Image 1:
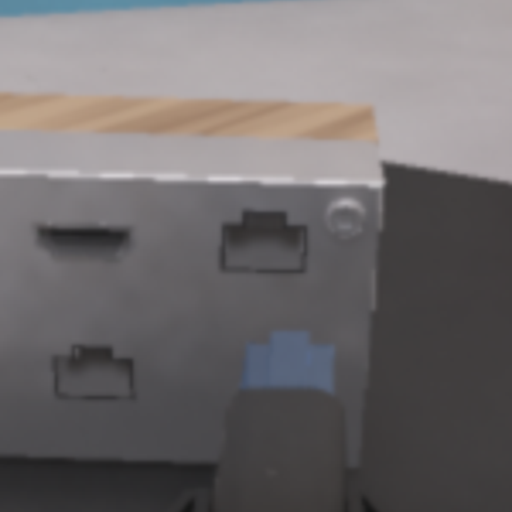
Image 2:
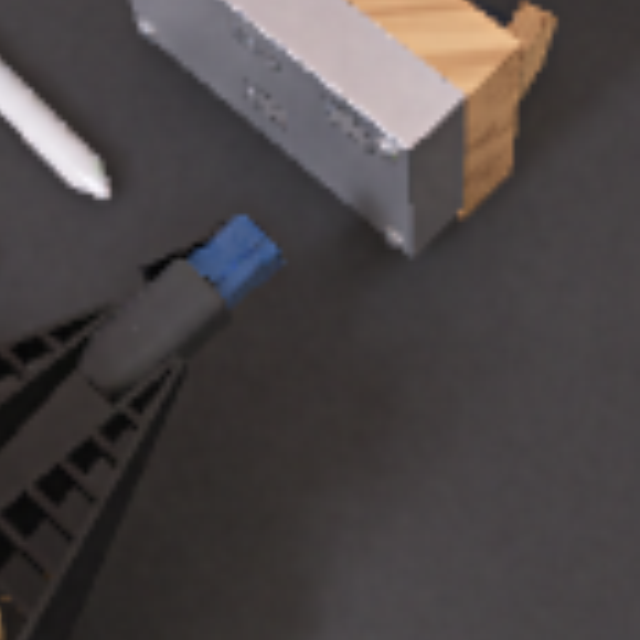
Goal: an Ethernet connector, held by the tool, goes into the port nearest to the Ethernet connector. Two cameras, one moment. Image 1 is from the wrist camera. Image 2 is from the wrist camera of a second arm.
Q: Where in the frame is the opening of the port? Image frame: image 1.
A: (263, 248)
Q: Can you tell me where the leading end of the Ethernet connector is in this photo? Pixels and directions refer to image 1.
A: (290, 364)
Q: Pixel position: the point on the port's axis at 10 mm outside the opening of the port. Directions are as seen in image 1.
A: (262, 278)
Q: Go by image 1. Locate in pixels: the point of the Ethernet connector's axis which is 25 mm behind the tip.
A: (281, 484)
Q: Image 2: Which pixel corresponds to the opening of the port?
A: (347, 125)
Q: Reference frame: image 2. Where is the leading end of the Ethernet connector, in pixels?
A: (262, 237)
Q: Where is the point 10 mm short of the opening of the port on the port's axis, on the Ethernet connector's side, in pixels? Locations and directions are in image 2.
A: (314, 156)
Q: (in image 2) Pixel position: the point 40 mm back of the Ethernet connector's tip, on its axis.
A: (112, 373)
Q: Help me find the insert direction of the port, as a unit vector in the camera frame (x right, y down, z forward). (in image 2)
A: [0.66, -0.65, 0.38]
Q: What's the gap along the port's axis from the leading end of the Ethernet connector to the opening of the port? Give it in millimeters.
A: 30 mm
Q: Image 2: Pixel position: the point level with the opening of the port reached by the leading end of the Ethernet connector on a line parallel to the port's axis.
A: (363, 143)
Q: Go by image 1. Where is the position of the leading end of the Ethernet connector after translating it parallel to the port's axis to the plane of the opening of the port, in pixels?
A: (291, 262)
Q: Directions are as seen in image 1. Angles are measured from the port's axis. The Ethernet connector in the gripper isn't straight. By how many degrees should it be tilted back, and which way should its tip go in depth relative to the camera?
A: 2°, tip away from the camera
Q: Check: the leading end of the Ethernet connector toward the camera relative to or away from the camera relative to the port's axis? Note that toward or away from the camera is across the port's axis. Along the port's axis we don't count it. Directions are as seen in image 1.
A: Away
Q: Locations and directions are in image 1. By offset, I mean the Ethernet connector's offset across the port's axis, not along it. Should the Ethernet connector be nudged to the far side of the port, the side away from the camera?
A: No
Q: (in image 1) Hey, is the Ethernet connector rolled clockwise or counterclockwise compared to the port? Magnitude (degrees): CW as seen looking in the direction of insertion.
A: Counterclockwise, 2°
